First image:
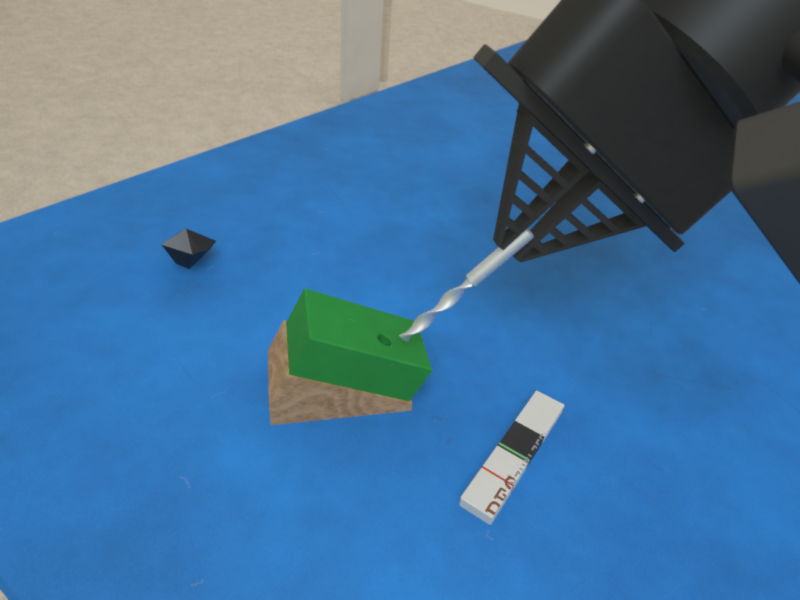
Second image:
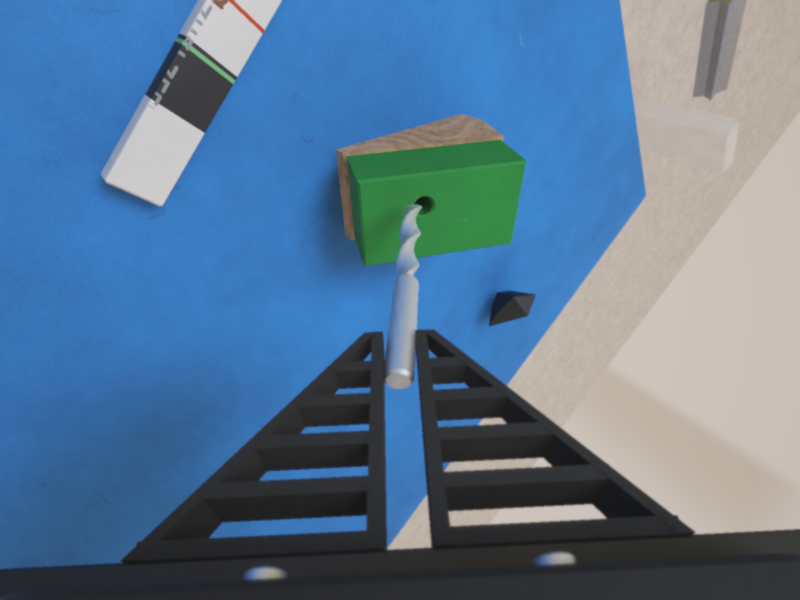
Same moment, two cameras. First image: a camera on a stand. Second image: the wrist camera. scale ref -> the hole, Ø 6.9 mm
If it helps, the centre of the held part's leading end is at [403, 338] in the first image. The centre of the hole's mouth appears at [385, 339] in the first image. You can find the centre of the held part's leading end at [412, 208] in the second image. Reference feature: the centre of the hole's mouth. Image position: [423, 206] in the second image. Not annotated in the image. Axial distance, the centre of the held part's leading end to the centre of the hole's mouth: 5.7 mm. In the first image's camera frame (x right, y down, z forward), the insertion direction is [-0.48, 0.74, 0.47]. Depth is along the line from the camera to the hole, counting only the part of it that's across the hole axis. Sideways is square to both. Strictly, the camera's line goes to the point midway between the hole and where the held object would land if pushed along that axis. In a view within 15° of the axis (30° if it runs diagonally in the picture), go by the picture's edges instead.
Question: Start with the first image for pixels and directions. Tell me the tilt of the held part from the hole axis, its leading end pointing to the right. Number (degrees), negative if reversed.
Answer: -14.6
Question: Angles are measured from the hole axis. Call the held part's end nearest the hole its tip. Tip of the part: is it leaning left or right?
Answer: Left.
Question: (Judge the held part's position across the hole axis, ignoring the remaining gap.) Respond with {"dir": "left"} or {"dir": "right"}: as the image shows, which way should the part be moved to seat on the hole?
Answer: {"dir": "left"}
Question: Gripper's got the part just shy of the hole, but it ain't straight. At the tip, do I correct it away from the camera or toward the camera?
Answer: Away
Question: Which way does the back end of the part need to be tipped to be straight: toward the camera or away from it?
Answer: The back end needs to be tipped toward the camera.
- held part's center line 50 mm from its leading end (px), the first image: [489, 265]
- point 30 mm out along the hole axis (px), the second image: [453, 253]
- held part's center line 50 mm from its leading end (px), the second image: [404, 310]
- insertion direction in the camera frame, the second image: [-0.25, -0.62, 0.75]
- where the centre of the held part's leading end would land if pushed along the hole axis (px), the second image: [407, 200]
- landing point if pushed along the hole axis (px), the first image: [397, 347]
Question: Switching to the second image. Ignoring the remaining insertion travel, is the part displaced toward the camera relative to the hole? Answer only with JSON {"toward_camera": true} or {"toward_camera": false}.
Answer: {"toward_camera": true}
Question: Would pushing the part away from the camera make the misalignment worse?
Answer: No
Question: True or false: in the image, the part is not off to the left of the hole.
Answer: False
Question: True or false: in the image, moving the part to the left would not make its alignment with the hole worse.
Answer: False
